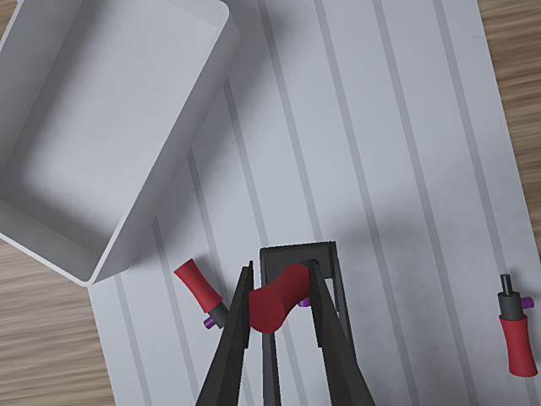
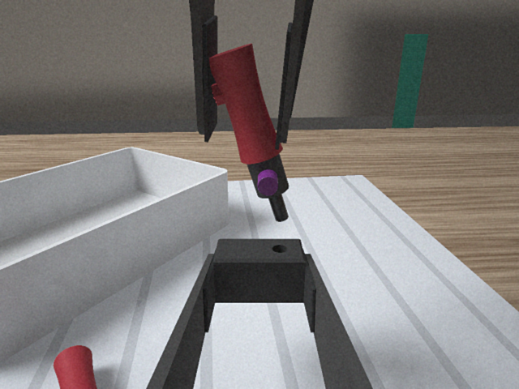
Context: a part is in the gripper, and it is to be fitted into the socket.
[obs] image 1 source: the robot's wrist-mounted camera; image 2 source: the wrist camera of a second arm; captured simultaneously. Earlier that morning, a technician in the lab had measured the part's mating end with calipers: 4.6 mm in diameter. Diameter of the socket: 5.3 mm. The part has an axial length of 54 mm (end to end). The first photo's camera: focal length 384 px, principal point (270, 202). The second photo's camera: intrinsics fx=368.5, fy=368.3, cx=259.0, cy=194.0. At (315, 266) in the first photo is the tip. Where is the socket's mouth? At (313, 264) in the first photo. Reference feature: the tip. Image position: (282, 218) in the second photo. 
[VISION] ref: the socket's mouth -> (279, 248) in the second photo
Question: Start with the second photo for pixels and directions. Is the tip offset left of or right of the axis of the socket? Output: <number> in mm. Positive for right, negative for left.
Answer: 1

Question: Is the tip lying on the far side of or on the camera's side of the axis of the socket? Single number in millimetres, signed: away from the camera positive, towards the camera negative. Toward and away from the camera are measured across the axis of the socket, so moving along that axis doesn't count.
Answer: 1

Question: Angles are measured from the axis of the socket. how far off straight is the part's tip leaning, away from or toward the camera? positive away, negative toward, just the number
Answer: +4°

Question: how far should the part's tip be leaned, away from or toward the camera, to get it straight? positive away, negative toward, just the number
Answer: -4°

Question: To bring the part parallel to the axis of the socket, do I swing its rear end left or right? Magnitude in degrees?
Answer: right, 17°
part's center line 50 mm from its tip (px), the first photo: (268, 306)
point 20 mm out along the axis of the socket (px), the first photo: (313, 273)
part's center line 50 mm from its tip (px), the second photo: (233, 66)
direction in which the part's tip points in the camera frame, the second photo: [0.29, 0.87, 0.40]
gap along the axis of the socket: 11 mm
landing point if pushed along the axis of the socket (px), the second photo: (281, 247)
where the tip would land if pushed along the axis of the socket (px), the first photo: (314, 262)

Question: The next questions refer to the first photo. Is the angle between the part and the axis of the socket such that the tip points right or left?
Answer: right
